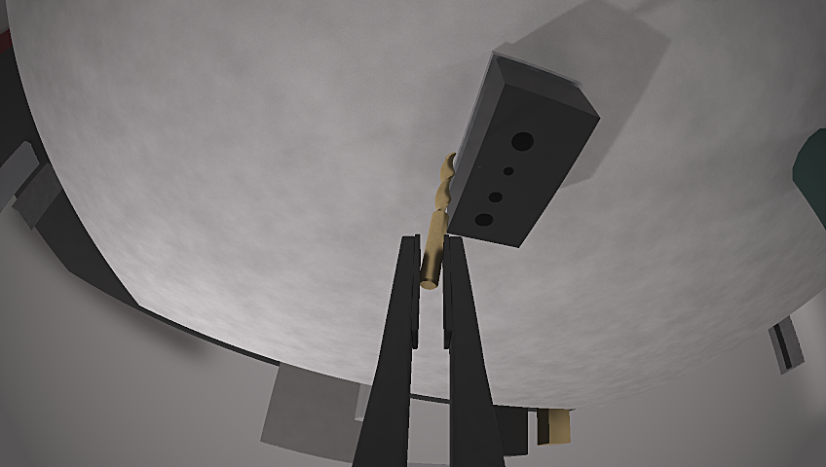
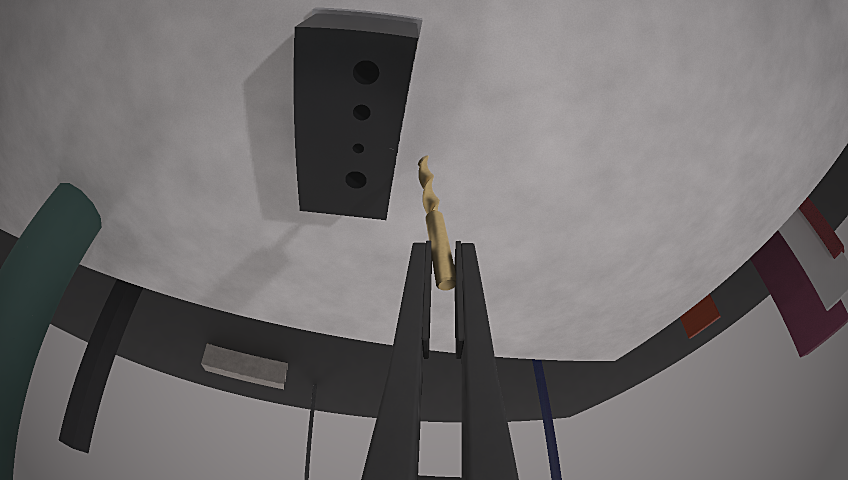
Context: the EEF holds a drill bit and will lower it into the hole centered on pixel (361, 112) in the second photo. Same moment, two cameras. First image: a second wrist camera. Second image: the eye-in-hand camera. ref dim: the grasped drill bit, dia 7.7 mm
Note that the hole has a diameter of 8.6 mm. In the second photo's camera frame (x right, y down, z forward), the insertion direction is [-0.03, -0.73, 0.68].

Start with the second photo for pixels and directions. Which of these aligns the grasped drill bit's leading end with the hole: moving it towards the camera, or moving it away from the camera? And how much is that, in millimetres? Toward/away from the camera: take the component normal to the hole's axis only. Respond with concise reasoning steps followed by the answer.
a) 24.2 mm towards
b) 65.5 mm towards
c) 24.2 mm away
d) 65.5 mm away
The second photo: leading end at [423, 160], hole at [361, 112]
The first photo: leading end at [450, 156], hole at [495, 197]
Let g be the gap along the axis, d the offset away from the second photo's camera, and s the offset to the right in the second photo
s ≈ 33.0 mm
In the second photo it looks 15.2 mm out along the axis: 0.45 g + 0.87 d - 0.2 s = 15.2
In the first photo it looks -24.6 mm out along the axis: 0.68 g - 0.68 d - 0.28 s = -24.6
Solving: g = 1.6 mm, d = 24.2 mm
=> a

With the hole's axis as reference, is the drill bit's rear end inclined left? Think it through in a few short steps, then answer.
Leading end at [423, 160]
50 mm back along its center line: [435, 226]
If it were straight, that would be at [426, 228]
The difference has a component of 9.1 px right
At about 2.41 px/mm, that's 9.1 / 2.41 = 3.8 mm
Its rear end leans asin(3.8 / 50) = 4° that way, so its leading end points left
=> No

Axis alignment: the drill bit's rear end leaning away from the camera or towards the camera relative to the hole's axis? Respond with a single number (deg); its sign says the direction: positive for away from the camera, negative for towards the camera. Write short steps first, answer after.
Leading end at [423, 160]
50 mm back along its center line: [435, 226]
If it were straight, that would be at [426, 228]
The difference has a component of 2.7 px towards the camera
At about 1.75 px/mm, that's 2.7 / 1.75 = 1.5 mm
Its rear end leans asin(1.5 / 50) = 2° that way, so its leading end points away from the camera
=> -2

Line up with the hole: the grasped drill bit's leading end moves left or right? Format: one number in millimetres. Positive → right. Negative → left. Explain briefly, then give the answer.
Leading end at [423, 160], hole at [361, 112]
Gap along the axis ≈ 1.5 mm
Pushed straight in, it lands at [423, 158]
Its miss has a component of 65.7 px right
Scale that way ≈ 1.99 px/mm
Offset = 65.7 / 1.99 = 33.0 mm
=> -33.0

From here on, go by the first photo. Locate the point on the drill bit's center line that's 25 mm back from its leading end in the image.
[445, 186]

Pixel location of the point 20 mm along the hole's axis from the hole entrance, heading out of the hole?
[498, 221]

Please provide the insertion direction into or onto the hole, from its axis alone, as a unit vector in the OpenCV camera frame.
[0.10, -0.75, 0.65]

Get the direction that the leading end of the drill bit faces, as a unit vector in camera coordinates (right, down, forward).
[0.18, -0.76, 0.63]

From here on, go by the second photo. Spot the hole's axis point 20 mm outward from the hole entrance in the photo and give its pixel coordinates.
[355, 132]

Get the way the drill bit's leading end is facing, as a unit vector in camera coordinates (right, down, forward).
[-0.11, -0.72, 0.69]

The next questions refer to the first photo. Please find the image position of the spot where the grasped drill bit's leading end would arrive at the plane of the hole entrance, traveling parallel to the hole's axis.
[450, 154]

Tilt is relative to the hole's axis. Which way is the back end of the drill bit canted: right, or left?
It's canted left.

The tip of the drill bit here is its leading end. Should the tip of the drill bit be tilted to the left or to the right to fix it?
The tip should be tilted to the left.

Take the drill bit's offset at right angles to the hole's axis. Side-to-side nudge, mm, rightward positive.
24.3 mm

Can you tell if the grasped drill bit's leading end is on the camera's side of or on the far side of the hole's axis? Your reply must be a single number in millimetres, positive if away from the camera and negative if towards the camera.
-32.9

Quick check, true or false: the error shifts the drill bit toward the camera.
True
